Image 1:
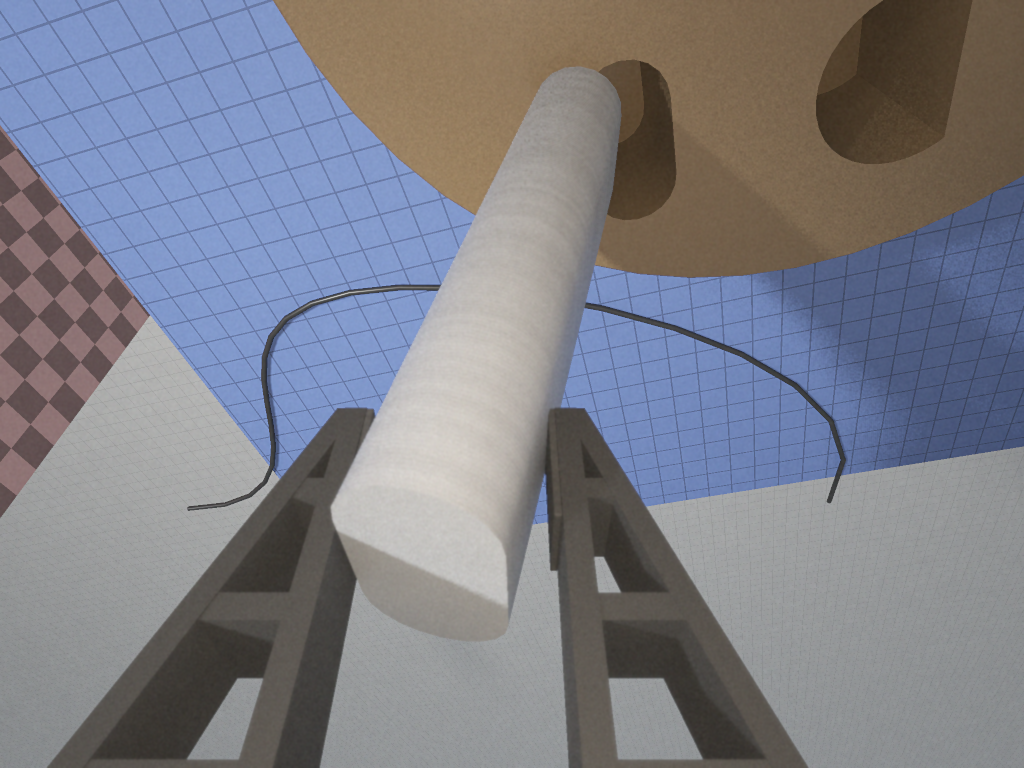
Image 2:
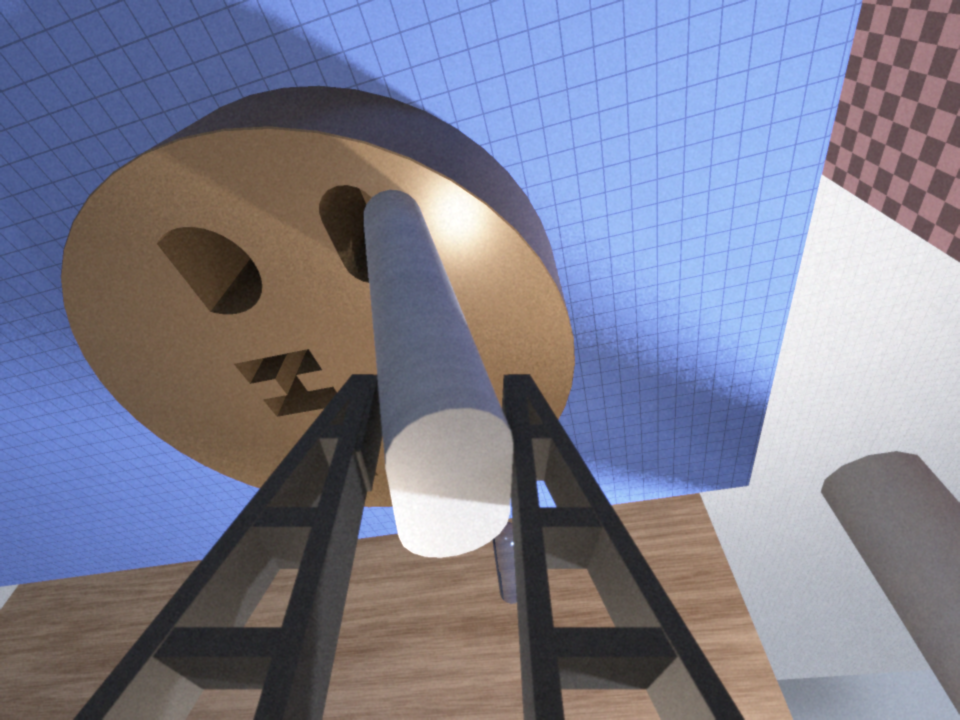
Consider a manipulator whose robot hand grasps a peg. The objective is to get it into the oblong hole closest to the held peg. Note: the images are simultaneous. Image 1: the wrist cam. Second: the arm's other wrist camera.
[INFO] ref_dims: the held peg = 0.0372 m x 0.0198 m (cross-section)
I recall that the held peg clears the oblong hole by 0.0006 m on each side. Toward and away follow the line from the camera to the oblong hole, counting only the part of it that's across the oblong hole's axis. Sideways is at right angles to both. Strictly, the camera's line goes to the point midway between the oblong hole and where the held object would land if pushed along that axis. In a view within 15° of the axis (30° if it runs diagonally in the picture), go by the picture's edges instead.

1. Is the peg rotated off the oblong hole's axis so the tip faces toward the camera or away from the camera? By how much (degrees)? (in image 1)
0°
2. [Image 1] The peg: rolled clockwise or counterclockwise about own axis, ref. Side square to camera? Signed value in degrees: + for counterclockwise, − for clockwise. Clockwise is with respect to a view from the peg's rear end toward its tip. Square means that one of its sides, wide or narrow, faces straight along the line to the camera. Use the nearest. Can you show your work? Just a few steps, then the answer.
Across its tip, its midline runs from (532, 146) to (616, 154)
Square to the camera, that would run from (534, 135) to (614, 164)
So it's rolled about 15° counterclockwise
Final answer: 15
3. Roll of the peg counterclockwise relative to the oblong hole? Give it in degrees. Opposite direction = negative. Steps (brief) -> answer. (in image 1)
Across its tip, its midline runs from (532, 146) to (616, 154)
Matched to the oblong hole, that would run from (533, 155) to (616, 144)
So it's rolled about 14° clockwise
Final answer: -14
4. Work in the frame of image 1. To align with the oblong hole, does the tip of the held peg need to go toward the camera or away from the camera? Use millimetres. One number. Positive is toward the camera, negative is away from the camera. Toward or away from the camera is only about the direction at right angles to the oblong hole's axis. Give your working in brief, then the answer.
Image 1: tip at (574, 150), oblong hole at (628, 146)
Image 2: tip at (396, 243), oblong hole at (360, 238)
Let g be the gap along the axis, d the offset away from image 1's camera, and s the offset to the right in image 1
s ≈ -12.2 mm
In image 1 it looks -4.4 mm out along the axis: 0.39 g + 0.92 d + 0.09 s = -4.4
In image 2 it looks -3.5 mm out along the axis: 0.5 g - 0.56 d + 0.66 s = -3.5
Solving: g = 3.4 mm, d = -5.1 mm
Final answer: -5.1
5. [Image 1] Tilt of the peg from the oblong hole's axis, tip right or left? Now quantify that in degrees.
14° right
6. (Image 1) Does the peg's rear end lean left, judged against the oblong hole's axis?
Yes
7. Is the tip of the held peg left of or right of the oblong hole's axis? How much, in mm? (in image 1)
12.2 mm left
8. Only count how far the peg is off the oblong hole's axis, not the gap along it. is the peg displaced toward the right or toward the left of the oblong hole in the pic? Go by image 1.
toward the left
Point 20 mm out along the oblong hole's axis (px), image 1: (641, 182)
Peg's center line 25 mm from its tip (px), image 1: (554, 206)
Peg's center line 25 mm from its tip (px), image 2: (403, 274)
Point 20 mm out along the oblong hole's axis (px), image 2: (348, 266)
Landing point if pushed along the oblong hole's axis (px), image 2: (397, 239)
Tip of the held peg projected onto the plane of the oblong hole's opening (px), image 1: (573, 144)
